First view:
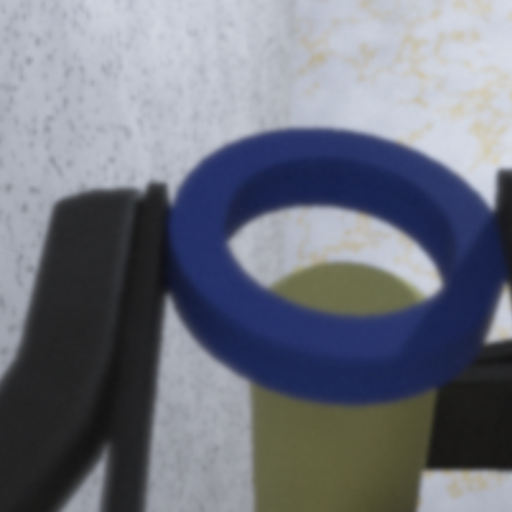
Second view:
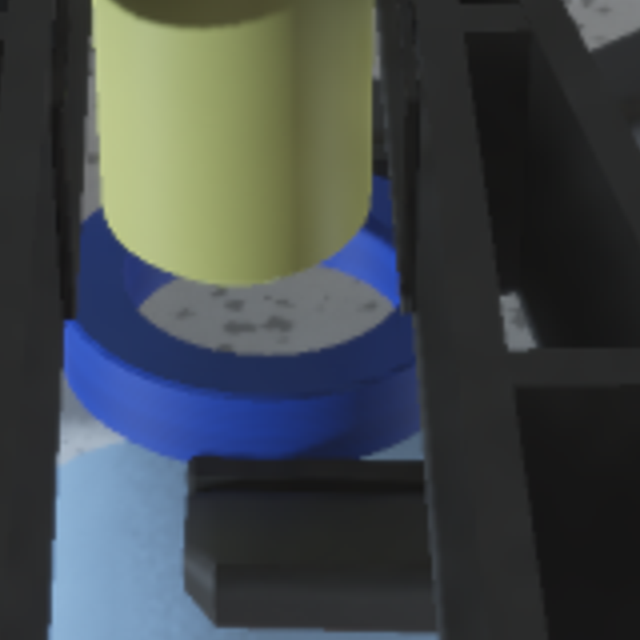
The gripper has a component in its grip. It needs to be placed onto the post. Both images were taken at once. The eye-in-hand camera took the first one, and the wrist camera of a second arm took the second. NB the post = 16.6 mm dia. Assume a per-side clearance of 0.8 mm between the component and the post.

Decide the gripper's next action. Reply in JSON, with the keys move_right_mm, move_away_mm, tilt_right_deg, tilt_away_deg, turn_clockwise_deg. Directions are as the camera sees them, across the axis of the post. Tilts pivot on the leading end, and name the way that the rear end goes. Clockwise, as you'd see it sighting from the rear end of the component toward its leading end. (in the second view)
{"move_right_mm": -1.8, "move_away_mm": -1.4, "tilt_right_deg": 0, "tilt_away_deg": 6, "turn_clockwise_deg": 0}
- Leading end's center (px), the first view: [331, 281]
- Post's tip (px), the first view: [346, 311]
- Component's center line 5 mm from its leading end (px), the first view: [340, 235]
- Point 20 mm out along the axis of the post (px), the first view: [357, 122]
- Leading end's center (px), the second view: [266, 268]
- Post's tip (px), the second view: [236, 218]
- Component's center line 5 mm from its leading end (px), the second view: [266, 333]
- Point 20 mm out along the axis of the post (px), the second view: [240, 453]
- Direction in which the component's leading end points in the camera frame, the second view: [-0.01, -0.90, -0.43]
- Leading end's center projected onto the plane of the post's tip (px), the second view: [265, 203]
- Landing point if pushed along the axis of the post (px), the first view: [329, 326]
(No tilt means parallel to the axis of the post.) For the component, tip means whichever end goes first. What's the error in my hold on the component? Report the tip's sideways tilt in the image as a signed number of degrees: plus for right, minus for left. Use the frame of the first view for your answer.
-6°
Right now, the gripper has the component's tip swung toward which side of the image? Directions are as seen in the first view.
Left
